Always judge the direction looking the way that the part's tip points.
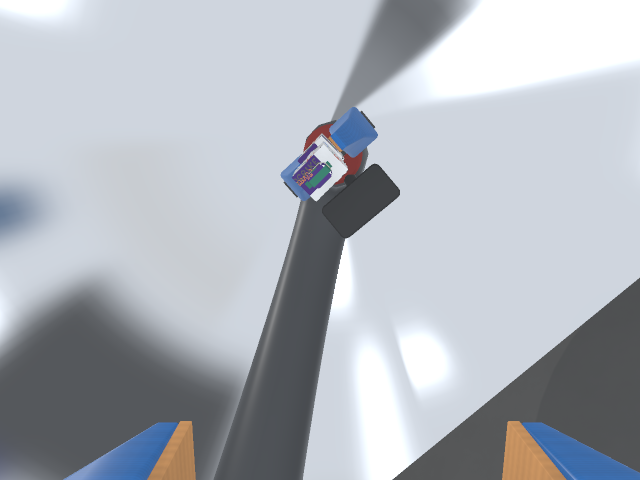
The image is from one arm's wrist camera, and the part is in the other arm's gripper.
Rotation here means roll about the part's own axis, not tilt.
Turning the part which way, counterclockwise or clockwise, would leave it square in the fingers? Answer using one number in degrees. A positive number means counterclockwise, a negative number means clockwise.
3
